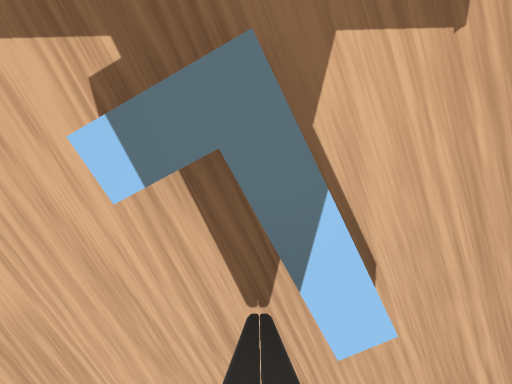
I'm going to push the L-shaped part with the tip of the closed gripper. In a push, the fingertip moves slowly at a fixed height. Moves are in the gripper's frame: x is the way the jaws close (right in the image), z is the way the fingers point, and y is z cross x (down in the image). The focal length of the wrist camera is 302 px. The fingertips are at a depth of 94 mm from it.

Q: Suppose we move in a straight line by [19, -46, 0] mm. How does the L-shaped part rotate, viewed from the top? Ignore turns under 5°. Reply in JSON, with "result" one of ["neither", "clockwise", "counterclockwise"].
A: {"result": "counterclockwise"}
